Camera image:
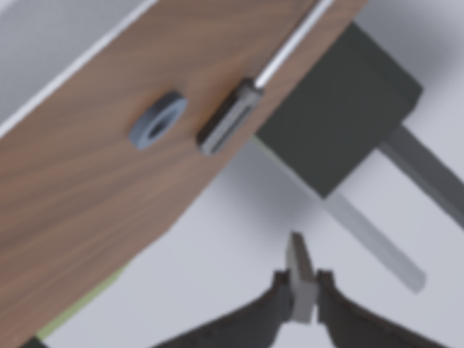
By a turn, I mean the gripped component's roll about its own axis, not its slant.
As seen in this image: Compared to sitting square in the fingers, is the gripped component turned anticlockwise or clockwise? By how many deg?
12 deg clockwise
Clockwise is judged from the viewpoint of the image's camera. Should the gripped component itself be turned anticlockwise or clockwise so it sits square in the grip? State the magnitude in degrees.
12 deg anticlockwise
